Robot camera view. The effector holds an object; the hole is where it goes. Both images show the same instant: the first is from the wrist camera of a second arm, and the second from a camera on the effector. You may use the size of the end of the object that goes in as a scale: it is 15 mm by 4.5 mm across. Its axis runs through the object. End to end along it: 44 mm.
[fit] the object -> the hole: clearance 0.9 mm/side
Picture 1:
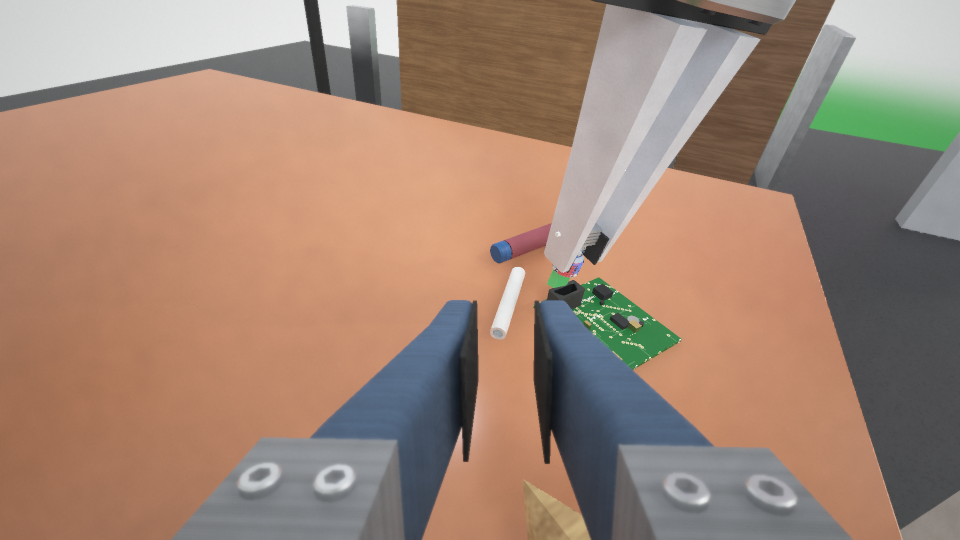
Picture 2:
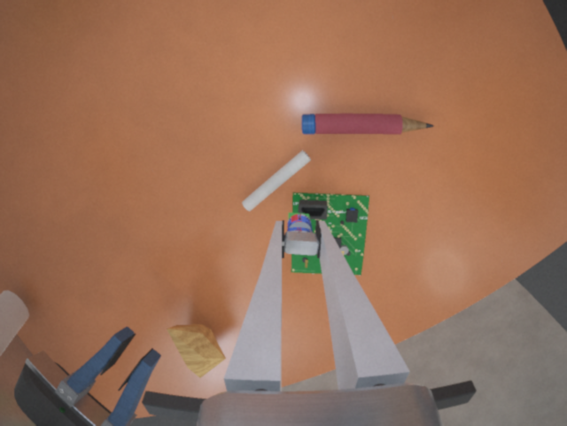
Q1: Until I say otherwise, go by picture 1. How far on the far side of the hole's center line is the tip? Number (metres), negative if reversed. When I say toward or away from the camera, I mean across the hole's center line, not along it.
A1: -0.0081
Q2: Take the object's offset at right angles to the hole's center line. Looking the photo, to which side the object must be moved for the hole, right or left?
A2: Right
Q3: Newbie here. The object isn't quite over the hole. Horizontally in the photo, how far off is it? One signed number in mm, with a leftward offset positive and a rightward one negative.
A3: +6.1 mm
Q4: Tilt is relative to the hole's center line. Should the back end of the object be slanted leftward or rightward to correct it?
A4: It should be slanted leftward.
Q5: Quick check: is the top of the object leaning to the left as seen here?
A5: No.
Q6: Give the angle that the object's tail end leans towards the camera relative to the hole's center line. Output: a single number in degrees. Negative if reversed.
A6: 0
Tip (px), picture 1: (557, 284)
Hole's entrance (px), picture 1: (567, 289)
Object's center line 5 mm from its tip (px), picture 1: (560, 278)
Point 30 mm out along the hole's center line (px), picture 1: (576, 250)
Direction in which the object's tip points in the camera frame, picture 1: [-0.23, 0.74, 0.63]
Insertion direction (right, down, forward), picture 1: [-0.06, 0.80, 0.60]
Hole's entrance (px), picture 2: (312, 212)
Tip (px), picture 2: (298, 215)
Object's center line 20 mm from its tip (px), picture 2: (299, 229)
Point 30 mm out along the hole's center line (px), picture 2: (311, 225)
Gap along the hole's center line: 0.0085 m
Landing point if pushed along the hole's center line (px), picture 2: (299, 212)
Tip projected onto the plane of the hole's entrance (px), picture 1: (555, 295)
